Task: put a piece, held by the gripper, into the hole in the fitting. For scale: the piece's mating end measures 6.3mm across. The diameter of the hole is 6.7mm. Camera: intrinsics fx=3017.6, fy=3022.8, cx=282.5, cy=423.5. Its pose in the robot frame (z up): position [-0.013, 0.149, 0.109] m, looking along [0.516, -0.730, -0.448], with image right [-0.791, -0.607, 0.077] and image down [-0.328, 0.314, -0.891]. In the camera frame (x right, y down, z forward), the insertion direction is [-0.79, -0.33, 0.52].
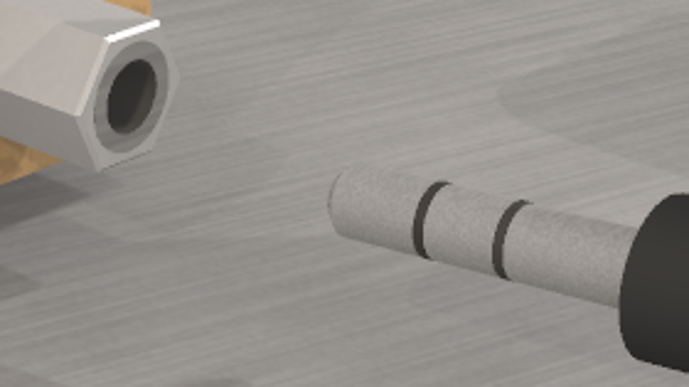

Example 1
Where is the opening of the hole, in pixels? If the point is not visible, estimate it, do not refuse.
(131, 97)
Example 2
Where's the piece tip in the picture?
(343, 197)
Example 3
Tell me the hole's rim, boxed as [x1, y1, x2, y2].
[106, 59, 156, 134]
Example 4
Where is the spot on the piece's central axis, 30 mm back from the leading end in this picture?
(663, 277)
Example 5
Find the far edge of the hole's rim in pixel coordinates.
(152, 104)
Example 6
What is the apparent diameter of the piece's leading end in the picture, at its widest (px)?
55 px
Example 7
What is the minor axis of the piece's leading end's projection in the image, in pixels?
30 px
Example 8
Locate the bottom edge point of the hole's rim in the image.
(118, 134)
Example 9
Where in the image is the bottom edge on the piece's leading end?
(336, 223)
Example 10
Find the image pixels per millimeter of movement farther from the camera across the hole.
6.9
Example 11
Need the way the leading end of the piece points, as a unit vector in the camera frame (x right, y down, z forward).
[-0.80, -0.25, 0.55]
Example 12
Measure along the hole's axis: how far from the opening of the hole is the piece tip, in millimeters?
23 mm
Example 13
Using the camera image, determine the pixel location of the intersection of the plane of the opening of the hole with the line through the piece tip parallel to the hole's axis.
(130, 120)
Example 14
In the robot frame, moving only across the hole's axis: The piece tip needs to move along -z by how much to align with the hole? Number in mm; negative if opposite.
-2
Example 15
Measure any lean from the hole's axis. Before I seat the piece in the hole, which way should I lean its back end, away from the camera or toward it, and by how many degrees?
Away from the camera, by 1.9 degrees.
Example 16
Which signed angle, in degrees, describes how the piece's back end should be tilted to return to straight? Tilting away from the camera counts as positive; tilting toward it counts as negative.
+1.9°
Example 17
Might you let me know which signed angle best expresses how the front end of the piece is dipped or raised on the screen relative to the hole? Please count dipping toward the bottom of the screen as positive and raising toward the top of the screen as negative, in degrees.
+4.8°
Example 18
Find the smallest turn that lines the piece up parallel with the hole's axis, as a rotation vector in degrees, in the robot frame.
[0, -5, 0]
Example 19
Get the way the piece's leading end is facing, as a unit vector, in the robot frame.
[1.00, 0.01, -0.09]
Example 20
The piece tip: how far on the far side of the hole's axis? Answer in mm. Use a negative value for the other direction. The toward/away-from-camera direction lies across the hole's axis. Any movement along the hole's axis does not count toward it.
+1
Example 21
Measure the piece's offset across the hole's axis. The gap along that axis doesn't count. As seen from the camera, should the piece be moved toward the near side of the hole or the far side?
near
